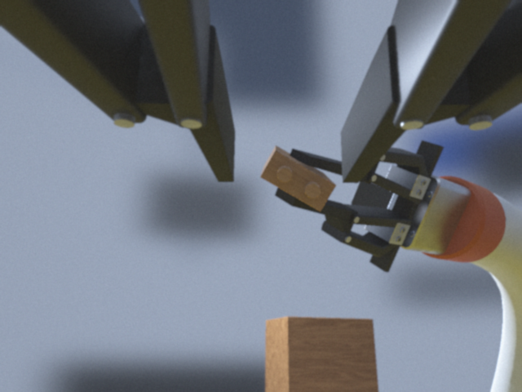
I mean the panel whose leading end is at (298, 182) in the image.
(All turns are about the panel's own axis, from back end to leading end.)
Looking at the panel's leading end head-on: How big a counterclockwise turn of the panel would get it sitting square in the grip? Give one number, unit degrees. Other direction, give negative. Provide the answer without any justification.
9.7
